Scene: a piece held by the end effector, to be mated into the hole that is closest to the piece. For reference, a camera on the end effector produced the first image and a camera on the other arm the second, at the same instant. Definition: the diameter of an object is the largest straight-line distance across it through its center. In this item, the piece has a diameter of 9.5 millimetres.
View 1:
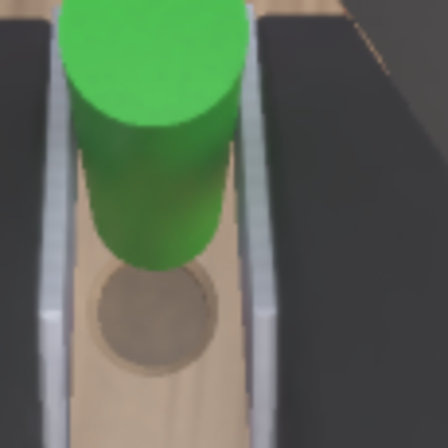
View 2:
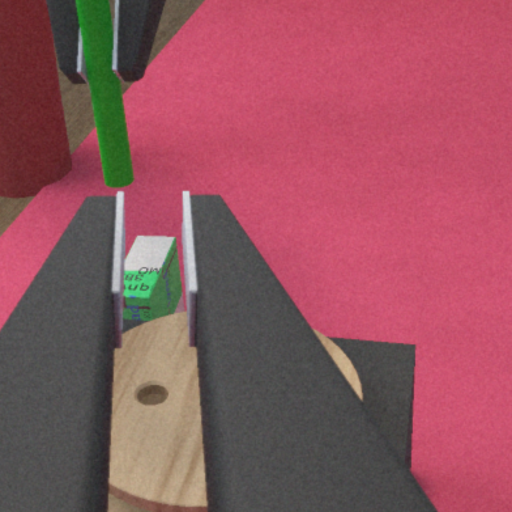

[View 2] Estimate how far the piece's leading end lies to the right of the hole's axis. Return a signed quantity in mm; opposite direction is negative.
-0.3

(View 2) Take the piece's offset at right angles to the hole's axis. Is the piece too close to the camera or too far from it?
Too far

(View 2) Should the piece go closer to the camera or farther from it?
Closer

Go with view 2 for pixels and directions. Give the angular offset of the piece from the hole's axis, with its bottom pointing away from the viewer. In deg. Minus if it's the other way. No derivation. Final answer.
0.0

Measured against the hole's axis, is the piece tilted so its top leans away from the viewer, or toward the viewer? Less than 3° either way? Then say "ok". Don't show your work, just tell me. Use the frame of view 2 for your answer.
ok
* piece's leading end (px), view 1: (156, 205)
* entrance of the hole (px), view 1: (152, 310)
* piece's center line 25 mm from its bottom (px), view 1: (155, 152)
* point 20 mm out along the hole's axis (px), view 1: (151, 289)
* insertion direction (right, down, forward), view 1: [0.00, 0.15, 0.99]
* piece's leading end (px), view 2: (119, 180)
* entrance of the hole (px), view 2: (152, 392)
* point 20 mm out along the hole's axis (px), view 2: (145, 349)
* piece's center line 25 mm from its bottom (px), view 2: (108, 107)
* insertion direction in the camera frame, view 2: [0.12, 0.86, 0.50]
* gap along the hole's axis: 86.6 mm
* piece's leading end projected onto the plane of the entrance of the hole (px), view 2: (151, 391)
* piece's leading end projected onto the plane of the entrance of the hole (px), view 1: (157, 318)

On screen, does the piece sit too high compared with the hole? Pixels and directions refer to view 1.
No

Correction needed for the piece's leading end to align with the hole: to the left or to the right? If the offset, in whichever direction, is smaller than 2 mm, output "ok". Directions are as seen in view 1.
ok
